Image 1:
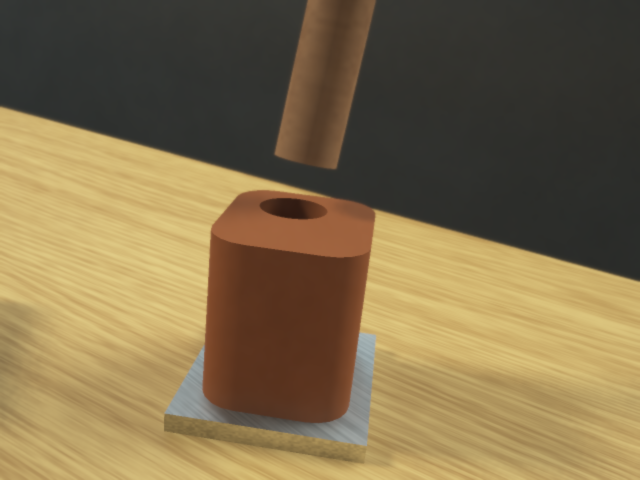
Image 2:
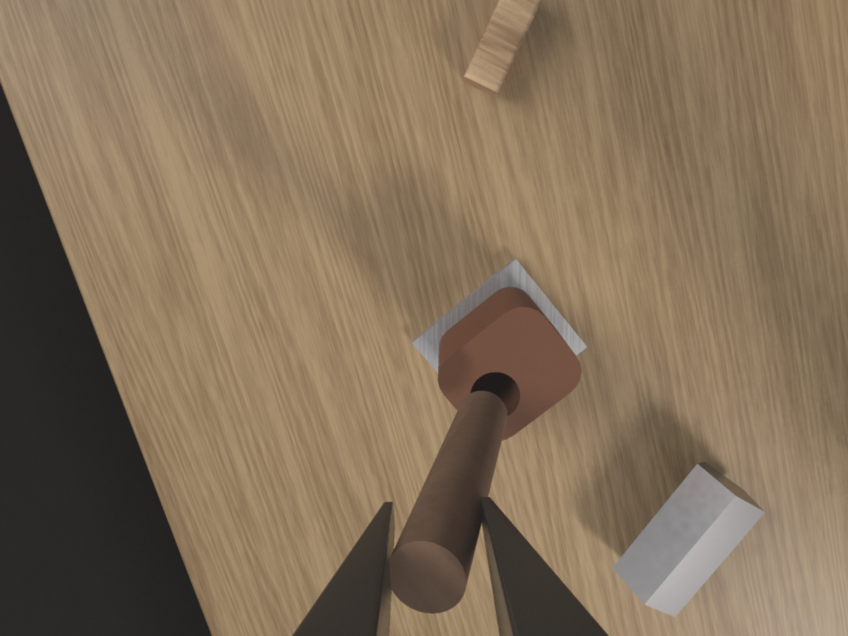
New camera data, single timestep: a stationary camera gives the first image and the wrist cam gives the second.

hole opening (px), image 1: (293, 208)
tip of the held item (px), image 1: (305, 161)
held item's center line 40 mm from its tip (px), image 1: (335, 27)
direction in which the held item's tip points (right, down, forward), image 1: [-0.22, 0.95, 0.20]
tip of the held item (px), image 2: (482, 413)
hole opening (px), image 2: (495, 395)
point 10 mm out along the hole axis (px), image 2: (497, 404)
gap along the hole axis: 13.4 mm
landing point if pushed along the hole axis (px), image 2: (481, 402)
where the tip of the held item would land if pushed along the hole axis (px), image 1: (301, 203)
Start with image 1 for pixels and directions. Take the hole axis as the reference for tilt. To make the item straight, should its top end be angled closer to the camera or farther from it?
It should be angled closer to the camera.
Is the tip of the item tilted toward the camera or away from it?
toward
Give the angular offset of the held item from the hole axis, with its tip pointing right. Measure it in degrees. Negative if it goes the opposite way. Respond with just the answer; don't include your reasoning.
-7
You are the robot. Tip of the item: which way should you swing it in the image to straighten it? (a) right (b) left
a
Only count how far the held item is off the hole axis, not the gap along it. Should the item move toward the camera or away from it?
toward
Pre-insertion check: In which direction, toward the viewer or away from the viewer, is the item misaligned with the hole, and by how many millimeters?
Away from the viewer, 6.0 mm
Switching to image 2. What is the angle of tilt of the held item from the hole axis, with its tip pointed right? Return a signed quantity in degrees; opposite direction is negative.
11
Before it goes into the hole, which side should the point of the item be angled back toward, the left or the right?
It should be angled back toward the left.
